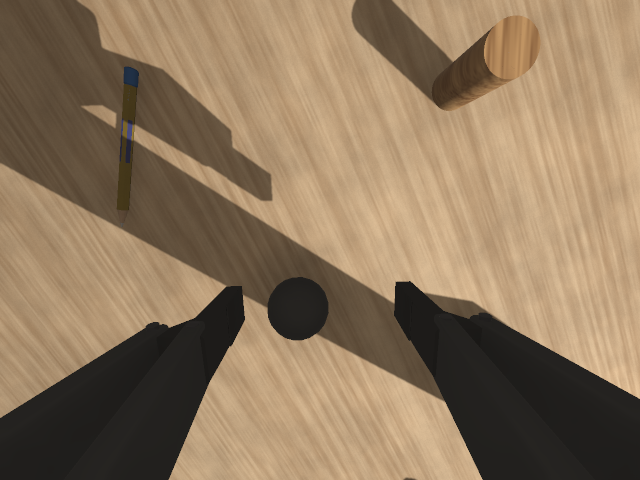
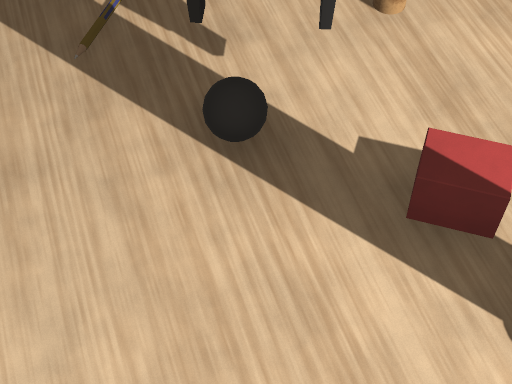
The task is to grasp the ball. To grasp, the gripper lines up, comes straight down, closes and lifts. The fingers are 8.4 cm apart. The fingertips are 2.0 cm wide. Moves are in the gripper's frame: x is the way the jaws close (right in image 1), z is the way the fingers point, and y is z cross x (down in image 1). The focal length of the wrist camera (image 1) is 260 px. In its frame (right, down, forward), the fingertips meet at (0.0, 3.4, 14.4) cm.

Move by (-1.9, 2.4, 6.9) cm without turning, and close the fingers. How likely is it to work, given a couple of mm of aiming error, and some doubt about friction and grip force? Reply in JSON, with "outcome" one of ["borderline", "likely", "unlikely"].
{"outcome": "likely"}

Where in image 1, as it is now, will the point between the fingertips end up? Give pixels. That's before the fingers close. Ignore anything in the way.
(296, 291)
